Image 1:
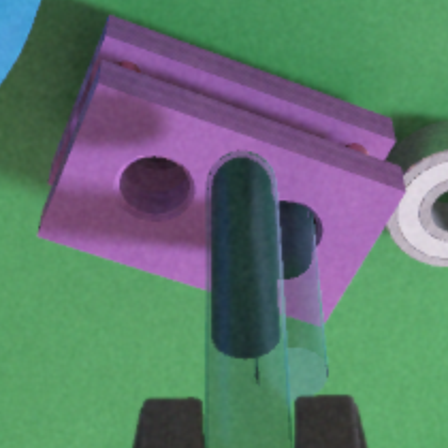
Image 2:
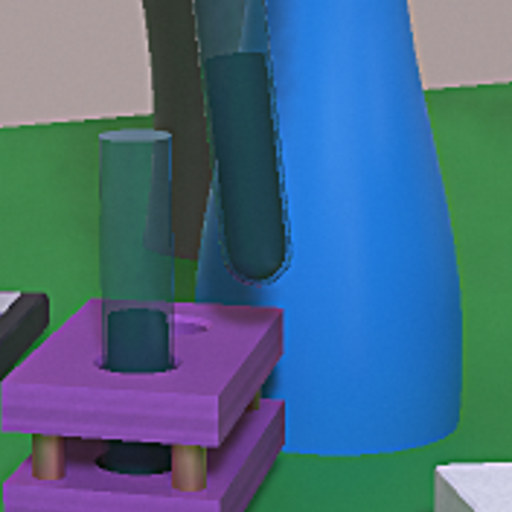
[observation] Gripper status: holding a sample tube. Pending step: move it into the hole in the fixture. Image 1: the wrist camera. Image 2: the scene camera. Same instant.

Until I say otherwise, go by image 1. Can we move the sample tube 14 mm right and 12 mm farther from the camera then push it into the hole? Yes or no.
No. That move goes the wrong way. Tilt the sample tube's back end 6° closer to the camera, pivoting on its leading end. Shift the sample tube 14 mm left and 12 mm farther from the camera. Then guide it straight in.
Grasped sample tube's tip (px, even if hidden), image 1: (240, 163)
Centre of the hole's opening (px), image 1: (154, 188)
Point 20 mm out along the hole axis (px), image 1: (148, 264)
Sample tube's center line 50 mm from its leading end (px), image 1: (248, 425)
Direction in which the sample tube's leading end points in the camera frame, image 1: [-0.01, -0.70, 0.72]
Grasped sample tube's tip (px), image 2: (260, 284)
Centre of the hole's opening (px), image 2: (171, 324)
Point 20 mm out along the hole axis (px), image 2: (170, 201)
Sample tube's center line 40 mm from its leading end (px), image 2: (231, 27)
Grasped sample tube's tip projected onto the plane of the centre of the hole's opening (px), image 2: (260, 344)
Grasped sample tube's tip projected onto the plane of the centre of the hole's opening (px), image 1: (240, 130)
